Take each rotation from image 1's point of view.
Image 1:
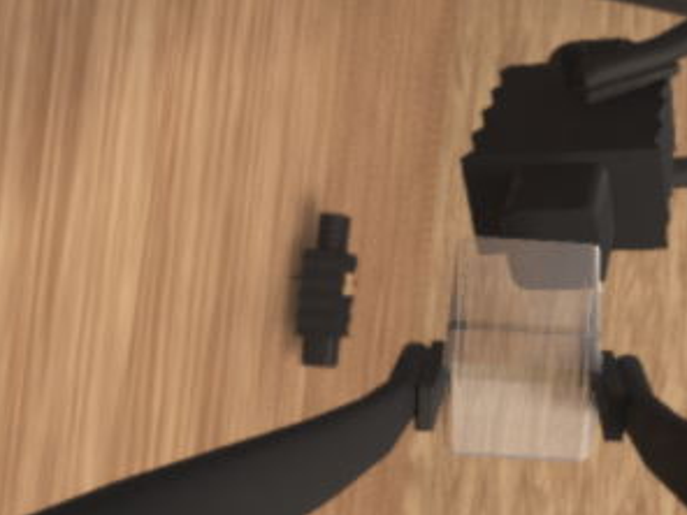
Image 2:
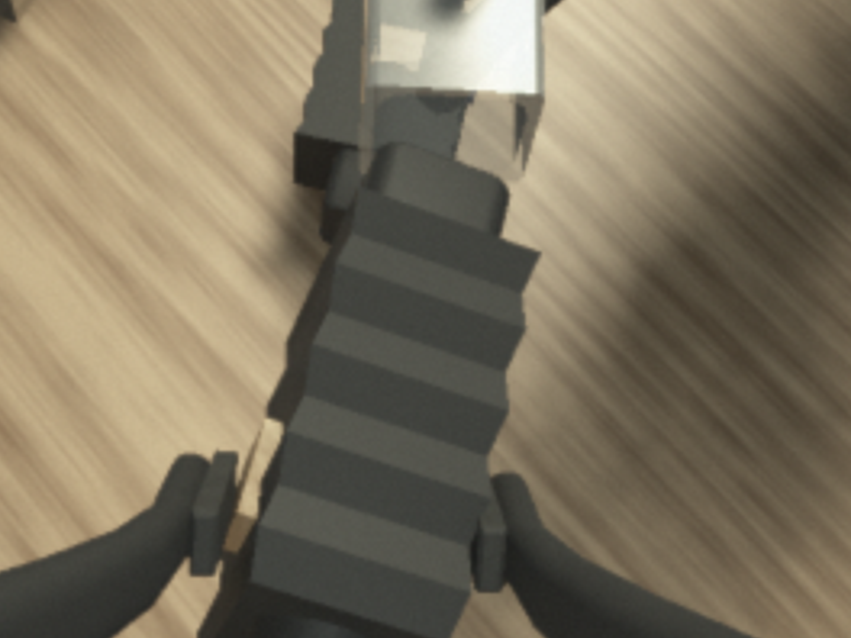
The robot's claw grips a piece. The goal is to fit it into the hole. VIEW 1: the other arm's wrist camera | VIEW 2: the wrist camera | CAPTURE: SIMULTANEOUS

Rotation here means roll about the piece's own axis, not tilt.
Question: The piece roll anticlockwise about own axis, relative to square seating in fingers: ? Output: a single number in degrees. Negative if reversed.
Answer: 13
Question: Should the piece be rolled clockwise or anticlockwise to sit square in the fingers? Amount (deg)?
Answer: 13 deg clockwise
